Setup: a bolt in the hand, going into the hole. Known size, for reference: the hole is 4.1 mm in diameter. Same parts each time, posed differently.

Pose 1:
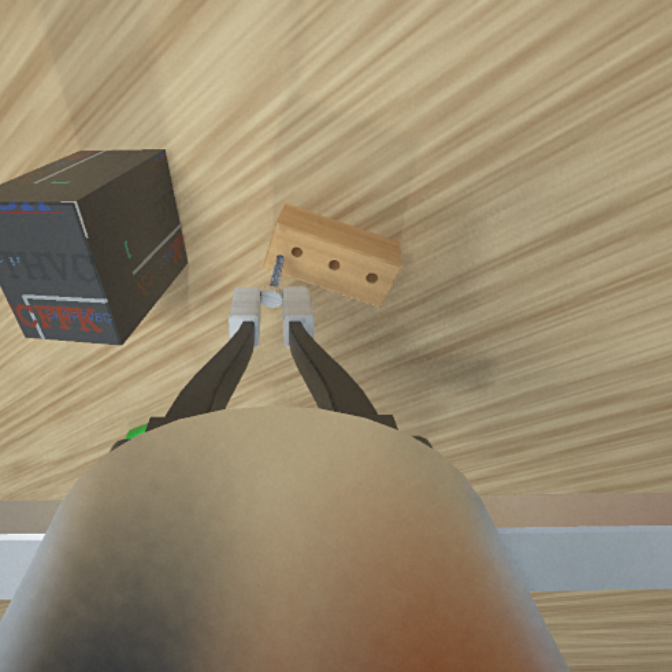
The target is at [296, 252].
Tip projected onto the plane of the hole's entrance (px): [282, 251]

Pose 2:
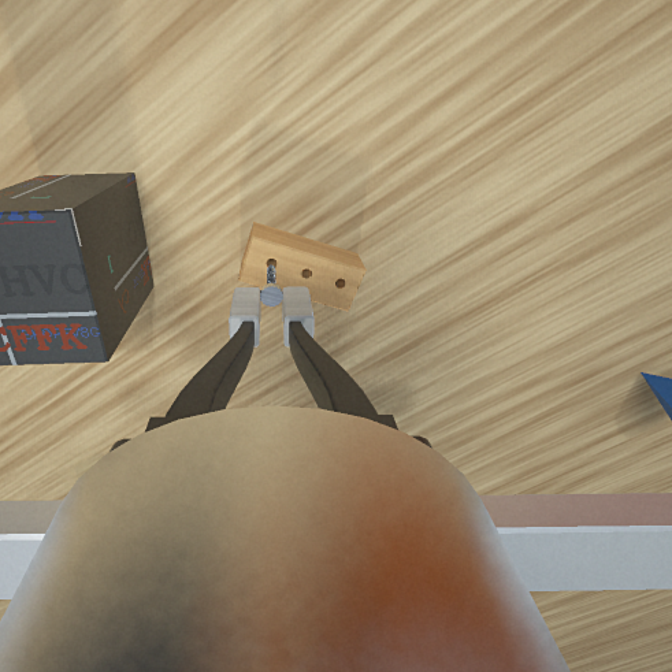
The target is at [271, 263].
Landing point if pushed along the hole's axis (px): [271, 258]

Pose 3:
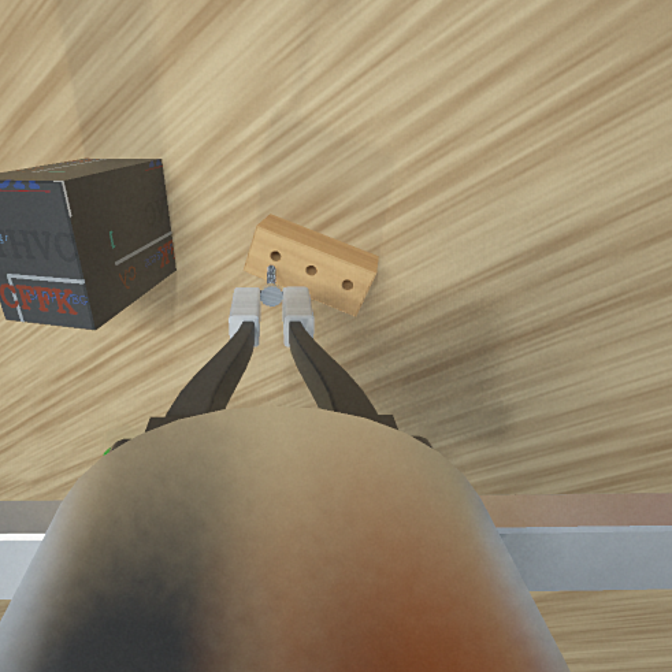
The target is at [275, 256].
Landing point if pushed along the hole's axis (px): [275, 262]

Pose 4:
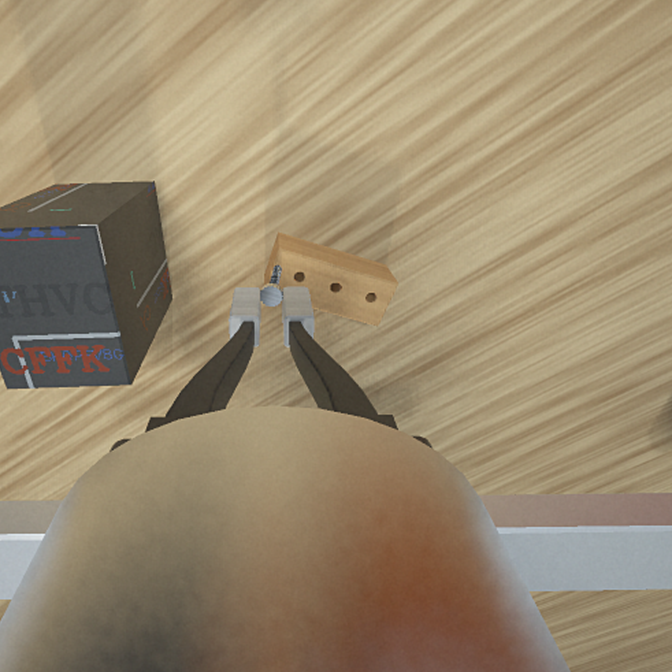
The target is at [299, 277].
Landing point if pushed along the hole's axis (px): [277, 268]

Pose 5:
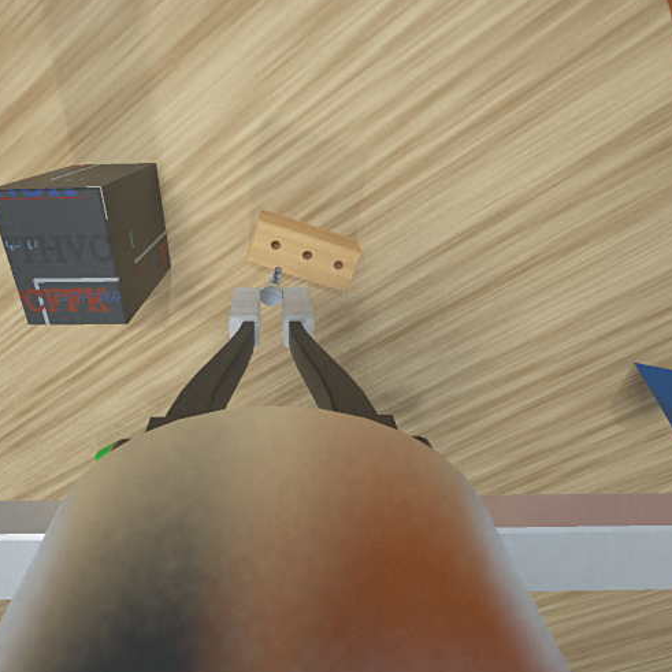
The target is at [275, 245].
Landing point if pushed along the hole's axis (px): [280, 245]

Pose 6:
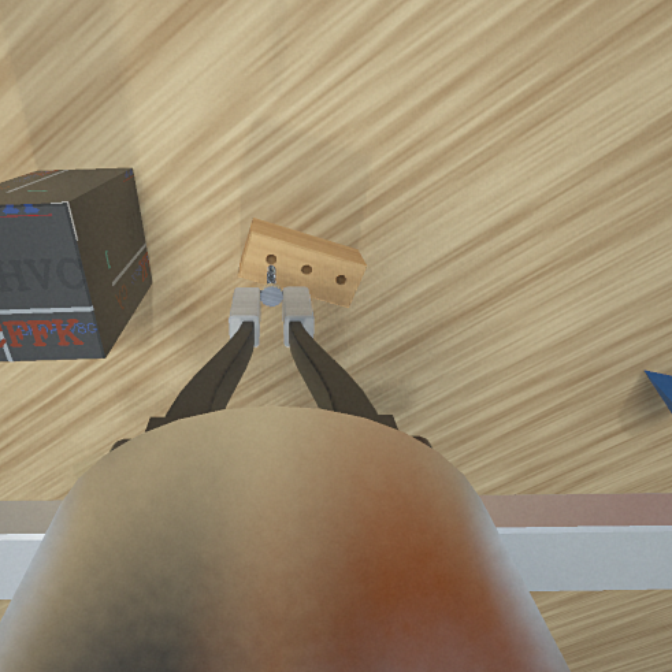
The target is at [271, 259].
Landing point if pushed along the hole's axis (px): [271, 259]

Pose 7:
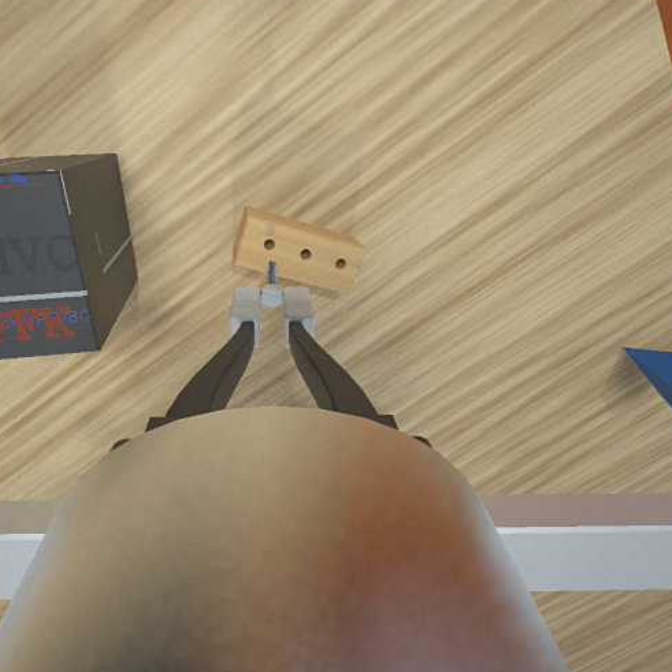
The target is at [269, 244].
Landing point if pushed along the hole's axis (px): [270, 259]

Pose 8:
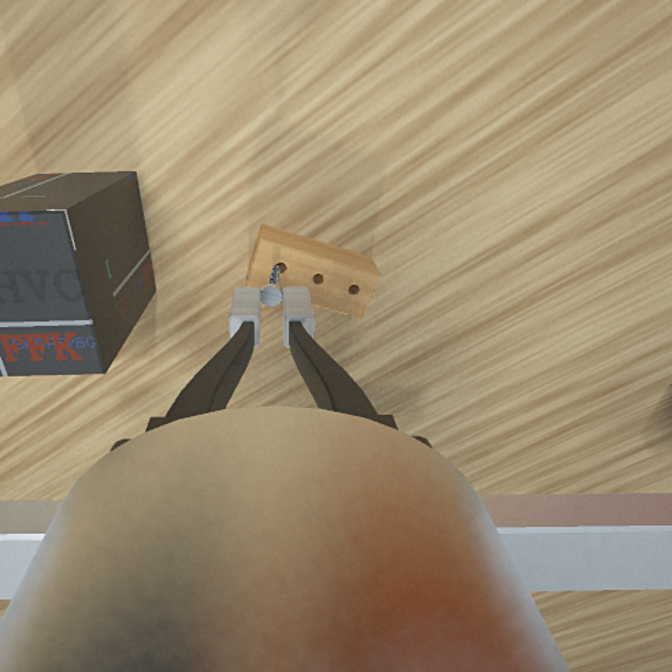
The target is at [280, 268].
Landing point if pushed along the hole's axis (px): [276, 268]
